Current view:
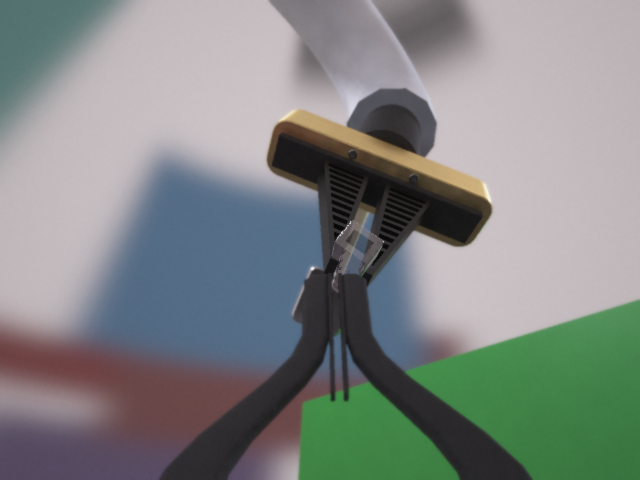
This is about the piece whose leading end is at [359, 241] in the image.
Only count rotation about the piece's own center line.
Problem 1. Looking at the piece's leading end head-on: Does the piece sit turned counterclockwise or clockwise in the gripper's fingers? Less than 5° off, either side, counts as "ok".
clockwise
